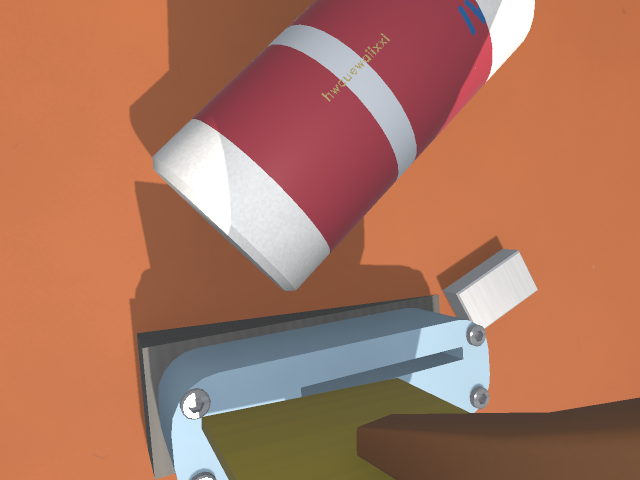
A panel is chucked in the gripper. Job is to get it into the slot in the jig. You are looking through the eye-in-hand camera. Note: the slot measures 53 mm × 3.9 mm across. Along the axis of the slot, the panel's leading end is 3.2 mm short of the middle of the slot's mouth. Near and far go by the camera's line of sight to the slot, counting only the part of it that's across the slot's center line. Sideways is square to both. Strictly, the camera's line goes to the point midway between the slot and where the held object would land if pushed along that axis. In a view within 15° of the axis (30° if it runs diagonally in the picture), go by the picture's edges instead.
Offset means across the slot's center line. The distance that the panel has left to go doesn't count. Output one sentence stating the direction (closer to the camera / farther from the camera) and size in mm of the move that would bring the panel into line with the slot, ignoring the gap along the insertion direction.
Move it 20 mm farther from the camera.

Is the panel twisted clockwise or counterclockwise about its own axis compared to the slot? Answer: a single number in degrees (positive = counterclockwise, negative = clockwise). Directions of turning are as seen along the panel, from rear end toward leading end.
-3

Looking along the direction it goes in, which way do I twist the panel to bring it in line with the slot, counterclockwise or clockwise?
Twist it 3° counterclockwise.

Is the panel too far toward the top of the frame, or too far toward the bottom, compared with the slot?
Too far toward the bottom
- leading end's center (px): (309, 400)
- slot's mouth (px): (389, 372)
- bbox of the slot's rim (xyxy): [300, 346, 463, 402]
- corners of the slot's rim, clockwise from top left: (300, 387), (462, 346), (463, 359), (301, 402)
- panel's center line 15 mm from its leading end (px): (339, 423)
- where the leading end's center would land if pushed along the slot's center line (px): (304, 396)
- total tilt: 0°
